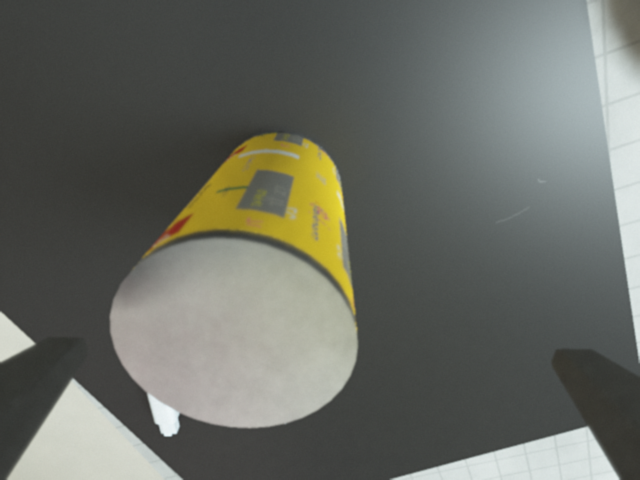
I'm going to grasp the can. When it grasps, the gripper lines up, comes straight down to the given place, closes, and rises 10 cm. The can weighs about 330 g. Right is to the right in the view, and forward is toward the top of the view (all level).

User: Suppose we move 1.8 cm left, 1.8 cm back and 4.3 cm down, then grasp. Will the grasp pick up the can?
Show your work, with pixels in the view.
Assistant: Open fingertips: (117, 297) and (422, 304)
Their height above the table: 9.0 cm
Way in: clear.
The fingers overlap it by 3.2 cm from their tips.
Width at the pads: 6.6 cm
Once gripped, the pads press on it about 5° from head-on.
Weight: about 330 g
Center of mass: (266, 242), 0.9 cm horizontally from the middle of where it's gripped
The pads can hold that.
Answer: Yes

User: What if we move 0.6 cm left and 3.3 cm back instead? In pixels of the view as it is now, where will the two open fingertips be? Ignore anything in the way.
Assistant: (100, 438) and (497, 448)
